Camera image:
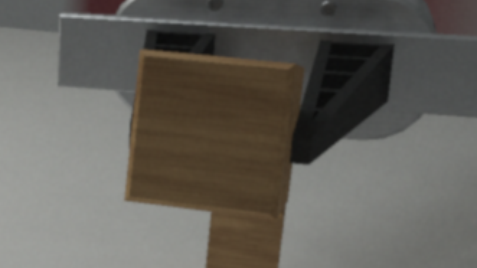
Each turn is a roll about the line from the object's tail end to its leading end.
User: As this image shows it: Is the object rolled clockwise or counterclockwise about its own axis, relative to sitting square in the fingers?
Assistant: clockwise

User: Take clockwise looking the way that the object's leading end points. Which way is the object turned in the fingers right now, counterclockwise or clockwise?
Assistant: counterclockwise

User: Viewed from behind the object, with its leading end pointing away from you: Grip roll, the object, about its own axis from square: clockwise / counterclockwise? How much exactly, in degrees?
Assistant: counterclockwise, 2 deg

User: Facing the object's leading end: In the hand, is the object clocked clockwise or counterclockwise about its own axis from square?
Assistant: clockwise
